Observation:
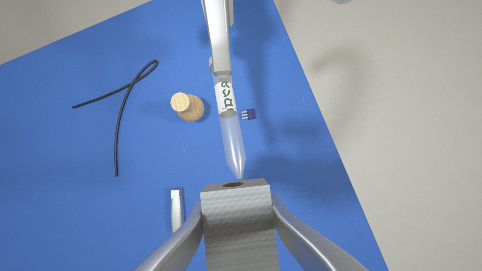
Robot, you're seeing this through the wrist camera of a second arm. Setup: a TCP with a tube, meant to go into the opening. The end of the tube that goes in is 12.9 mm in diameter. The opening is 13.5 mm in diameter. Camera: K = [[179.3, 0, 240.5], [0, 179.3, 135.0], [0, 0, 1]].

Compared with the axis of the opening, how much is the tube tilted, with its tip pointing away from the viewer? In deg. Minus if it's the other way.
-13
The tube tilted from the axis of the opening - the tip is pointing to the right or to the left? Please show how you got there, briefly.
Tip at (239, 179)
50 mm back along its center line: (226, 107)
If it were straight, that would be at (231, 100)
The difference has a component of 5.0 px to the left
At about 1.49 px/mm, that's 5.0 / 1.49 = 3.4 mm
Its tail end leans asin(3.4 / 50) = 4° that way, so its tip points to the right
Answer: right
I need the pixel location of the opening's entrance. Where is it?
(233, 184)
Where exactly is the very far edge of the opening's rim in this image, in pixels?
(233, 182)
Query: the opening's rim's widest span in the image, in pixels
22
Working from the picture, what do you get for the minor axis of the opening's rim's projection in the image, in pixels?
4
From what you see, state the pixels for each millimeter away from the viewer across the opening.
0.3
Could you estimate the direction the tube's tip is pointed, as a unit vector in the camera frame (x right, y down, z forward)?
[0.18, 0.94, -0.29]
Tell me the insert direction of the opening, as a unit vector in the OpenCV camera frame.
[0.11, 0.99, -0.07]
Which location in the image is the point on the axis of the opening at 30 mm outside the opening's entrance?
(228, 136)
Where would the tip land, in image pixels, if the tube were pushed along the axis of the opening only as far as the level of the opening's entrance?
(240, 184)
